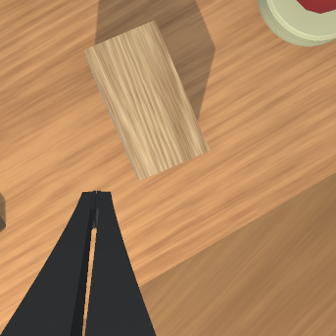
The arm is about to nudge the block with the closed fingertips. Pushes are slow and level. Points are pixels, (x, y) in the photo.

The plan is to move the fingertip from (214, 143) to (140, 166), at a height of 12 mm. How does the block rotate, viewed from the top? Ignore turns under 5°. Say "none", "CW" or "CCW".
CW

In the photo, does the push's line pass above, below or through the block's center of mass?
Below it

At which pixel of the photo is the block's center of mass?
(144, 107)

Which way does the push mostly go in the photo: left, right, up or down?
left
